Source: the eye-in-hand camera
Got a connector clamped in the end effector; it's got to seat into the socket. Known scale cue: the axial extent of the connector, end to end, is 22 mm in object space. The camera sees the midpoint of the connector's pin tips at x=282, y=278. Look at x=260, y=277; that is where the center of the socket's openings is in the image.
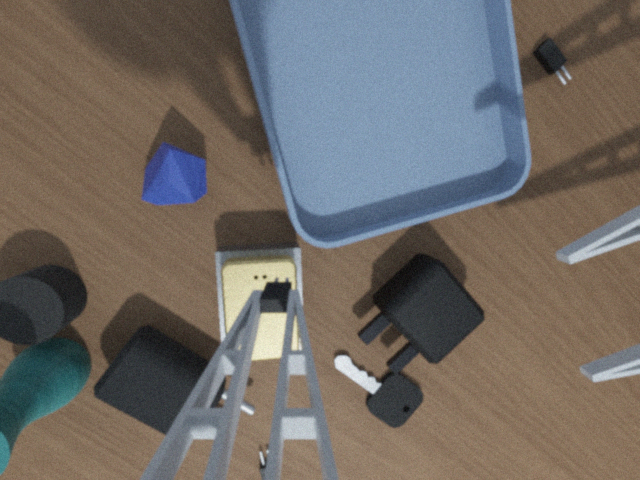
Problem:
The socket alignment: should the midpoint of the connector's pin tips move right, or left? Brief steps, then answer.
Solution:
Leading end at x=282, y=278, socket at x=260, y=277
Gap along the axis ≈ 24.4 mm
Pushed straight in, it lands at x=278, y=262
Its miss has a component of 18.8 px right
Scale that way ≈ 2.49 px/mm
Offset = 18.8 / 2.49 = 7.6 mm
So: left

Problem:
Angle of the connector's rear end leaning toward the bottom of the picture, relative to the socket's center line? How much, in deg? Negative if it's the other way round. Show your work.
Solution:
Leading end at x=282, y=278
20 mm back along its center line: x=275, y=302
If it were straight, that would be at x=285, y=297
The difference has a component of 4.9 px toward the bottom of the picture
At about 3.35 px/mm, that's 4.9 / 3.35 = 1.5 mm
Its rear end leans asin(1.5 / 20) = 4° that way, so its leading end points toward the top of the picture
So: 4

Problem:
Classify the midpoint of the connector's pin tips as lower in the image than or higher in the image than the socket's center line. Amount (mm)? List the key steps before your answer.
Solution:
Leading end at x=282, y=278, socket at x=260, y=277
Gap along the axis ≈ 24.4 mm
Pushed straight in, it lands at x=278, y=262
Its miss has a component of 13.8 px toward the top of the picture
Scale that way ≈ 2.4 px/mm
Offset = 13.8 / 2.4 = 5.8 mm
So: higher, 5.8 mm

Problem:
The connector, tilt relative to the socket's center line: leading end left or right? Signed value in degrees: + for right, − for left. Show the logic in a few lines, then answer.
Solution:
Leading end at x=282, y=278
20 mm back along its center line: x=275, y=302
If it were straight, that would be at x=285, y=297
The difference has a component of 10.9 px left
At about 3.51 px/mm, that's 10.9 / 3.51 = 3.1 mm
Its rear end leans asin(3.1 / 20) = 9° that way, so its leading end points right
So: 9

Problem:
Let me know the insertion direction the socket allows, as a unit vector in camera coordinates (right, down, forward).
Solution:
[-0.16, -0.16, 0.97]

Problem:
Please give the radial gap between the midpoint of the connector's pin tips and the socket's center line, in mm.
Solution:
9.5 mm
